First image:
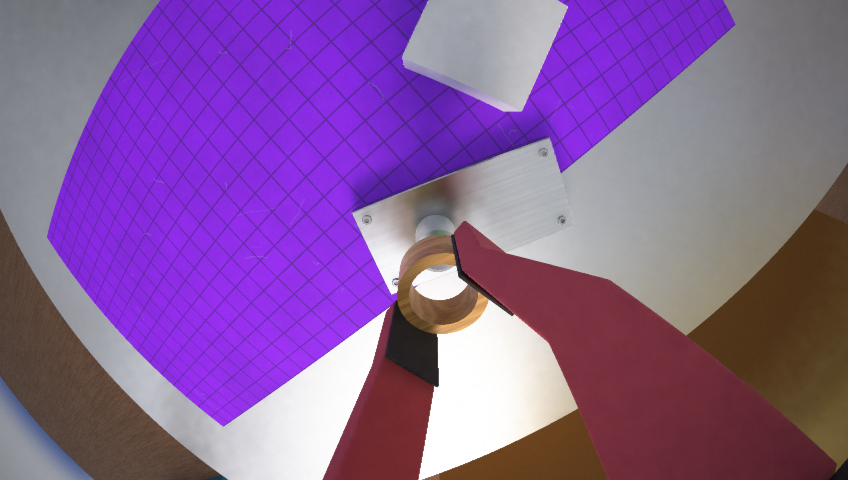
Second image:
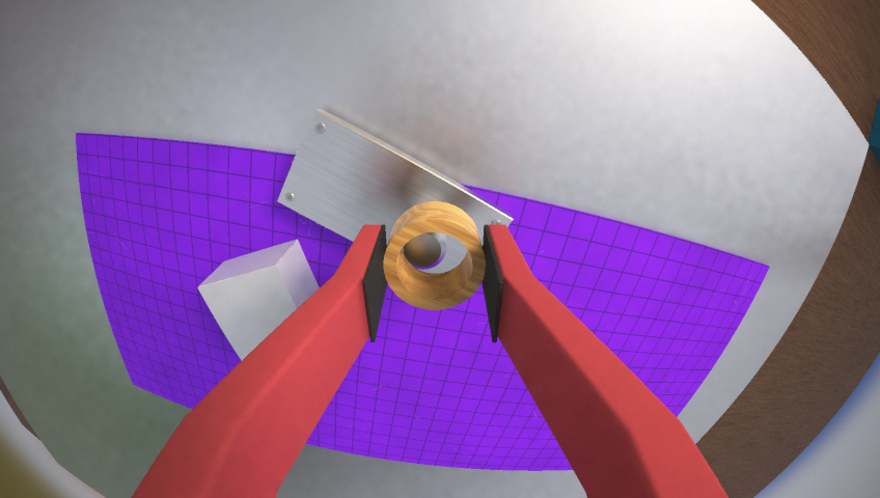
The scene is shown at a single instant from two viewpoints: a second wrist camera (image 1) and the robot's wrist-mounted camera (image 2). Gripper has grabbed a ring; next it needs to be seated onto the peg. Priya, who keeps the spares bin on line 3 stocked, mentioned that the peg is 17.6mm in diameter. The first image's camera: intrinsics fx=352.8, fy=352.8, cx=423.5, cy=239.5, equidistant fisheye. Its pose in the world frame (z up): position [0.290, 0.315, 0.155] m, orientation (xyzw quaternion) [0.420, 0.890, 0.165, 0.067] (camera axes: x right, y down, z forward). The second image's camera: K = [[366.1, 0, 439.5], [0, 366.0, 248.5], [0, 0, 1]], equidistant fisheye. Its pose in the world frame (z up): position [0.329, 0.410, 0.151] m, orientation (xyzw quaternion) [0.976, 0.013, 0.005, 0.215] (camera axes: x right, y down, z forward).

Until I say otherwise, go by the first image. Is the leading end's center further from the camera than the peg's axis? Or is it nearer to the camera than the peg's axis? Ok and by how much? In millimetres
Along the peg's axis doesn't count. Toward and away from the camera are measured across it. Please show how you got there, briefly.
The first image: leading end at (440, 273), peg at (438, 253)
The second image: leading end at (434, 244), peg at (422, 250)
Let g be the gap along the axis, d the offset away from the first image's camera, and s the offset to the right in the first image
s ≈ -0.4 mm
In the first image it looks 7.4 mm out along the axis: 0.39 g + 0.92 d = 7.4
In the second image it looks -2.6 mm out along the axis: 0.43 g - 0.72 d - 0.55 s = -2.6
Solving: g = 4.0 mm, d = 6.3 mm
Answer: Further, 6.3 mm
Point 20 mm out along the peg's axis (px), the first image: (442, 277)
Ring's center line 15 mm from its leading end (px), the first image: (443, 292)
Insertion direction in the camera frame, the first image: [-0.02, -0.35, 0.94]
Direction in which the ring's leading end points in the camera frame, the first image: [-0.02, -0.35, 0.94]
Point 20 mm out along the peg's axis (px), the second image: (419, 277)
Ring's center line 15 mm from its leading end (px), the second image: (434, 264)
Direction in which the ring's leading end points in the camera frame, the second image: [0.00, -0.42, 0.91]
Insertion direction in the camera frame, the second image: [0.00, -0.42, 0.91]
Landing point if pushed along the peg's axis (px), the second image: (435, 239)
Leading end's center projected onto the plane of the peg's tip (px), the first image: (439, 268)
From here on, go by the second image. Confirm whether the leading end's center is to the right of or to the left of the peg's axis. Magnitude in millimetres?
Right, 4.4 mm
